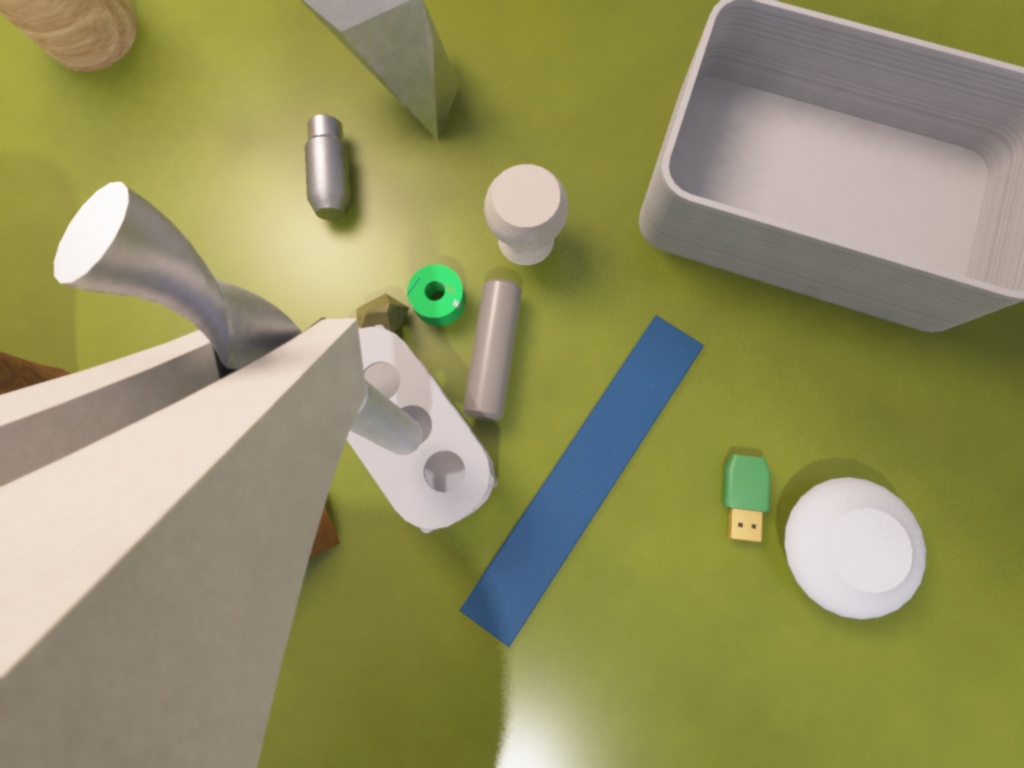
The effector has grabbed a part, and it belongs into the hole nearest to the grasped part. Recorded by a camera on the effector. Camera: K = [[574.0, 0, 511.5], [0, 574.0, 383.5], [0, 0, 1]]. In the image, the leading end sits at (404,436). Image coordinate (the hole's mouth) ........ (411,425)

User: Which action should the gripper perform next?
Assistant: Swing the part's back end 3° right and 5° toward the bottom of the picture, pivoting on its leading end. Move the part 1.3 mm left and 5.6 mm toward the top of the picture. Then slide it straight in.
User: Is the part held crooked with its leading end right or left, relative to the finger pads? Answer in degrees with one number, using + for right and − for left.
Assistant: 3
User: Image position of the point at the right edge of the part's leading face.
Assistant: (419,436)
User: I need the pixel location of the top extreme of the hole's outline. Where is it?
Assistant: (412,405)
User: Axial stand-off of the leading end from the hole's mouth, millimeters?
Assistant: Can't tell exactly from nearly end-on: roughly 3 to 25 mm. A look from the side would help.
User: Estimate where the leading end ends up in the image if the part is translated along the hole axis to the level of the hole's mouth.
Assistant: (414,440)
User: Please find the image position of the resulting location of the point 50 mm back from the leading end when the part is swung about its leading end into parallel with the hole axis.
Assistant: (362,419)
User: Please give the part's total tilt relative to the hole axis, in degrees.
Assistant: 5°
